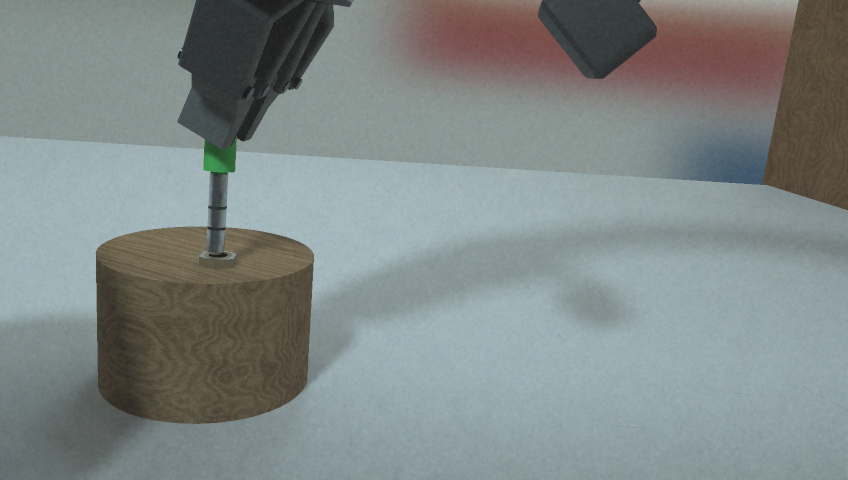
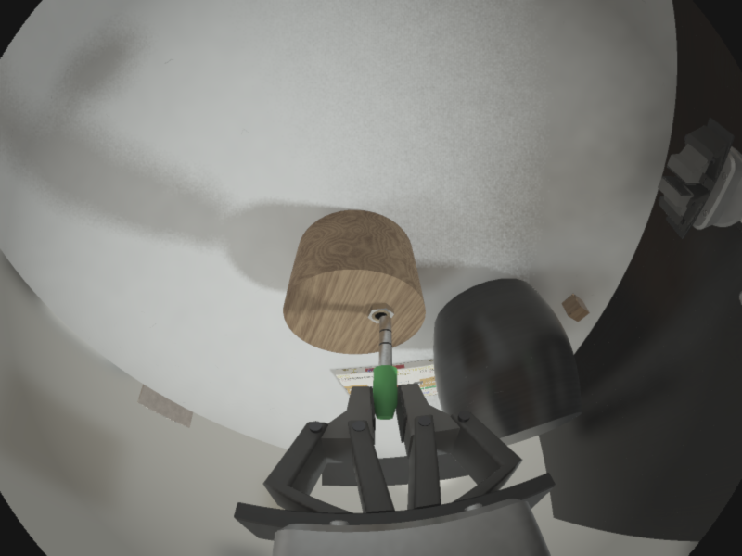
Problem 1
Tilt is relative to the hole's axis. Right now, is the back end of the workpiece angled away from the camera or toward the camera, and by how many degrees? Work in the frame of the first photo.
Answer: Away from the camera, 3 degrees

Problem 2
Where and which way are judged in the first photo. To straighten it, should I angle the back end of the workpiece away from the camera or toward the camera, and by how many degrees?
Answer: Toward the camera, 3 degrees

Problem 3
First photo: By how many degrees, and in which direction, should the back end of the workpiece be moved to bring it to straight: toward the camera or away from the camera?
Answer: 3°, toward the camera

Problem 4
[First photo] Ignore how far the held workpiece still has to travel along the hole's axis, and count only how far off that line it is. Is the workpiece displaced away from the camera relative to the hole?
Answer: No

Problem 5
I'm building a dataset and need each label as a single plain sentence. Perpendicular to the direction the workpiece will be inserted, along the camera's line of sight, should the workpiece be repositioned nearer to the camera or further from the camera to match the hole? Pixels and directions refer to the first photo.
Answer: It should be repositioned further from the camera.

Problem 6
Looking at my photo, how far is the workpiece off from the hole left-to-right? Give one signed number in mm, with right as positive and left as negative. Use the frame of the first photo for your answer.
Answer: -1.0 mm

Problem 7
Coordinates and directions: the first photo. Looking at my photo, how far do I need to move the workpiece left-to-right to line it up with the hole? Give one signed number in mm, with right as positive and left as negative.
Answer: +1.0 mm

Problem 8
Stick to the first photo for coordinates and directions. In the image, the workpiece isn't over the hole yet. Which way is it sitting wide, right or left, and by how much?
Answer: Left, 1.0 mm
